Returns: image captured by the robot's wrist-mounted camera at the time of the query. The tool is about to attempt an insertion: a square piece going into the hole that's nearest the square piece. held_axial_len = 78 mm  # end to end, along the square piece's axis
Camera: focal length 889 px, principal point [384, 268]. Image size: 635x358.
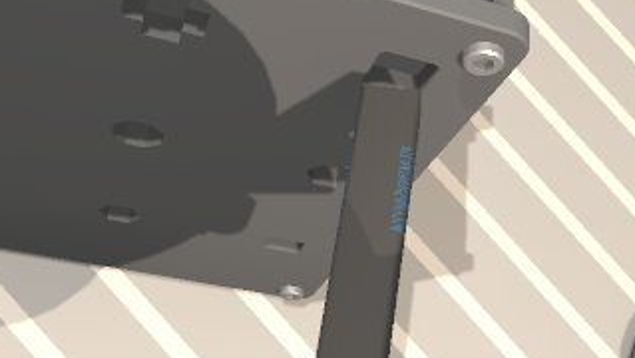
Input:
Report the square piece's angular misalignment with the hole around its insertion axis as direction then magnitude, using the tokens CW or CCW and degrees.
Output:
CCW 22
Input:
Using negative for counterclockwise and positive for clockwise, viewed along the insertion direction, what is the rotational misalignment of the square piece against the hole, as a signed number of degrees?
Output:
-22°
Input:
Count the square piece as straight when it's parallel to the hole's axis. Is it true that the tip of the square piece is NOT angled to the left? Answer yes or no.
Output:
yes
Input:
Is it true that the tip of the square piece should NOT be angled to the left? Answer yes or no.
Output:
no
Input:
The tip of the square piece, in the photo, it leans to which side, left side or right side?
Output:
right
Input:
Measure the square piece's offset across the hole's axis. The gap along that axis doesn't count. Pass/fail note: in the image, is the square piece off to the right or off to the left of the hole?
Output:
Off to the left
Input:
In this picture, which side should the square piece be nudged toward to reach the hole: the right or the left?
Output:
It should be nudged toward the right.
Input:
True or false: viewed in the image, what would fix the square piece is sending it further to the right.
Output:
True
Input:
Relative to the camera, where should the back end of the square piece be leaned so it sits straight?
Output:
Away from the camera
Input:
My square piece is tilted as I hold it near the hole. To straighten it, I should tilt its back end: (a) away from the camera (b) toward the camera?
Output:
a
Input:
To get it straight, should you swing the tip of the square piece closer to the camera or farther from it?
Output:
closer
